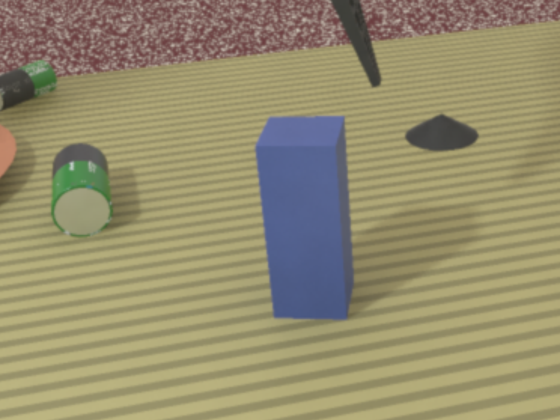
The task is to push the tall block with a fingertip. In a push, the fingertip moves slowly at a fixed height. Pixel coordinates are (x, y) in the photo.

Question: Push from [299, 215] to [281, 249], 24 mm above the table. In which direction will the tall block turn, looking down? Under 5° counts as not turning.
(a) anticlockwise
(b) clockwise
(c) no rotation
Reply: a

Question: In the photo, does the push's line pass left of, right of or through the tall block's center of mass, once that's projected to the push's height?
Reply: Left of it

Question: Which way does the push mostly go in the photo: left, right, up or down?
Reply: down
